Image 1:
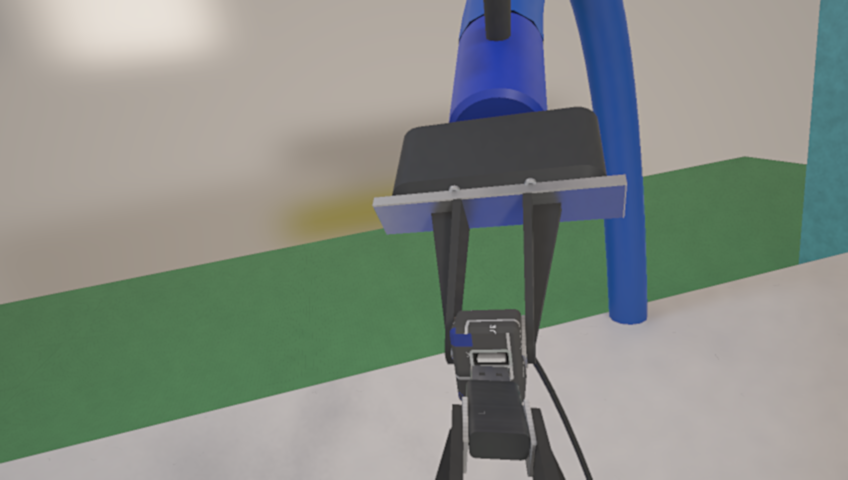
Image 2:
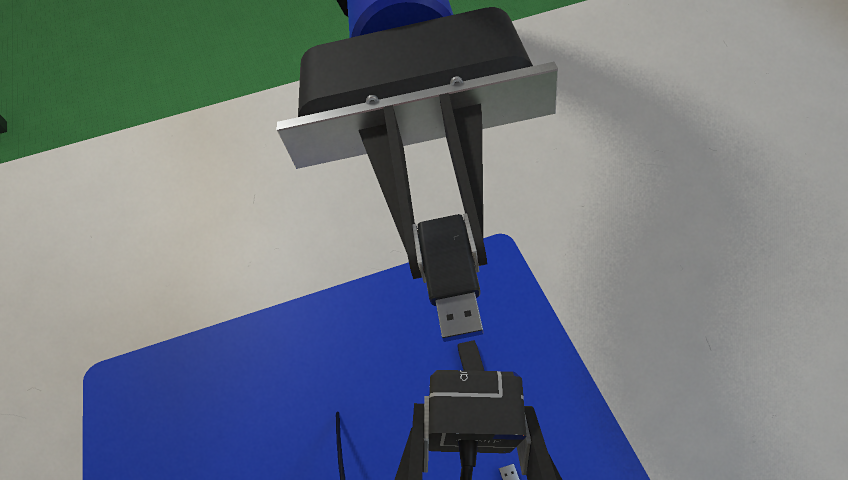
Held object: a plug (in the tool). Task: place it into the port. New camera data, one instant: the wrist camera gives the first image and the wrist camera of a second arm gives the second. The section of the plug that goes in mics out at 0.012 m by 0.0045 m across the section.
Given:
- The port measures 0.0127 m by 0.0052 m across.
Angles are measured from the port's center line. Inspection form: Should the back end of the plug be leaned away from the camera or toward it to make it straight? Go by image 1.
The back end should be leaned 5° away from the camera.
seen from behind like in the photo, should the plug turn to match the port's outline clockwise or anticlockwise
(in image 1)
anticlockwise
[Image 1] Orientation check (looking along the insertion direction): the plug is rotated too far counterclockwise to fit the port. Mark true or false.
False
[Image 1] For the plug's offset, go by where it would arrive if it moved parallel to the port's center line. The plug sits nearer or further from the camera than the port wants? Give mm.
Nearer, 2.3 mm.
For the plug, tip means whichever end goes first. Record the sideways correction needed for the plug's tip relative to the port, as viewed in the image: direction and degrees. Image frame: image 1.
Right, 9°
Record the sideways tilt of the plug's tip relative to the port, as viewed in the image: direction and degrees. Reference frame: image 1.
Left, 9°
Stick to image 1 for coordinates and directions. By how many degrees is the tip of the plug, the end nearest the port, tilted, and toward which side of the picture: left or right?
9° to the left
